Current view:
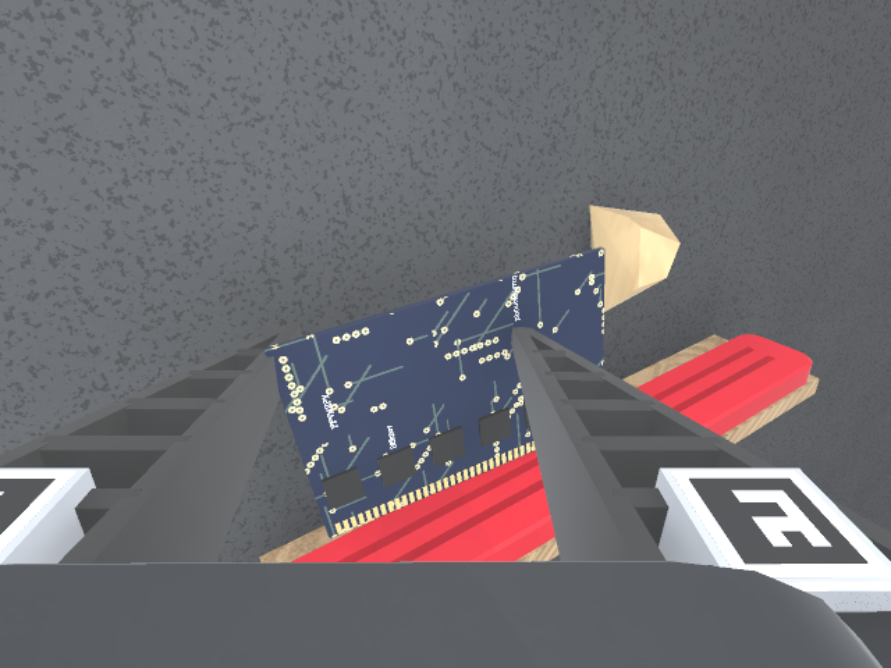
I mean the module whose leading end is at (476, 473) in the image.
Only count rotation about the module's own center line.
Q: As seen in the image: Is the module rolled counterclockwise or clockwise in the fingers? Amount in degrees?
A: 23 degrees counterclockwise
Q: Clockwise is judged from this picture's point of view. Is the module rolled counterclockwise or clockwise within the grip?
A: Counterclockwise
